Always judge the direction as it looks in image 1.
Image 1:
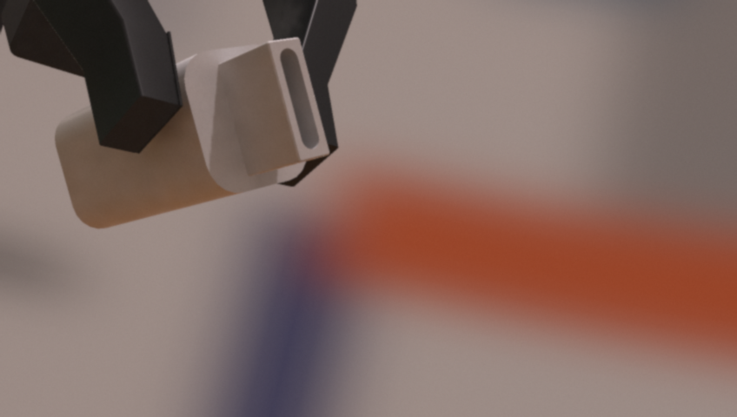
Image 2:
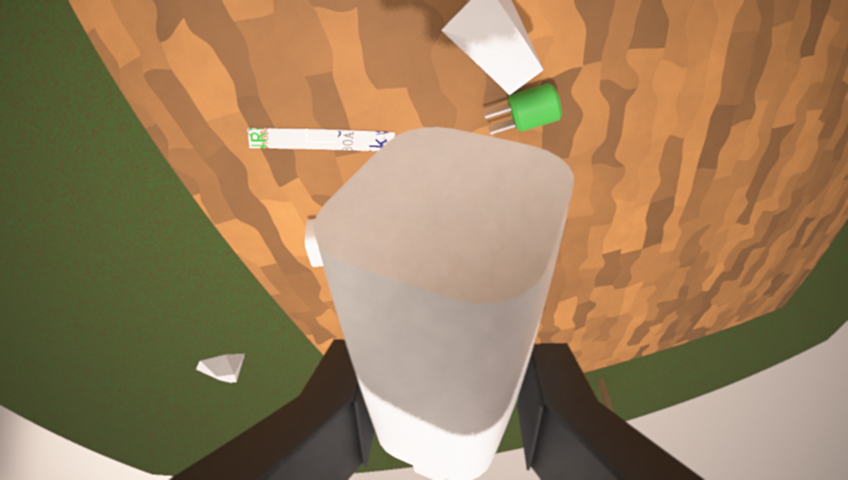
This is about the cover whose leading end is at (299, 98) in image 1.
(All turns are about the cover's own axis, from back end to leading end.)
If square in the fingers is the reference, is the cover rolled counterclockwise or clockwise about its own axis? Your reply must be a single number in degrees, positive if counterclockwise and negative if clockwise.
22
